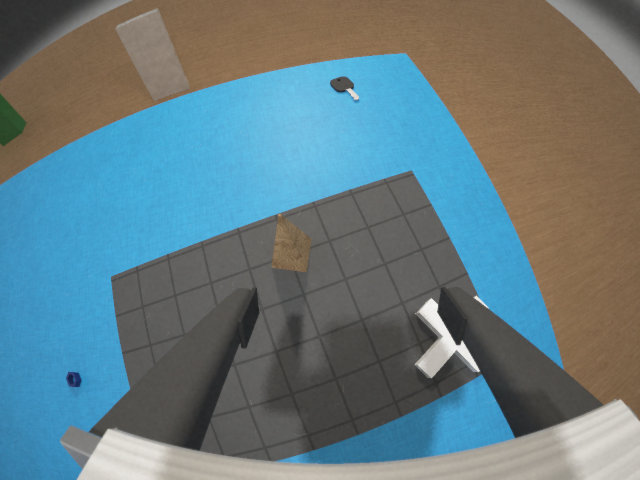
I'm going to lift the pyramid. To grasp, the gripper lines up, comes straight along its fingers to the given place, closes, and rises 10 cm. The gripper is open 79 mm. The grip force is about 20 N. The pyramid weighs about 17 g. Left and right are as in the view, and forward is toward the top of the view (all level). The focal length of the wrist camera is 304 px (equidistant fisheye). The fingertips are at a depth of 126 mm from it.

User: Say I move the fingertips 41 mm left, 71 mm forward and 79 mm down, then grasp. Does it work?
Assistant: Yes.
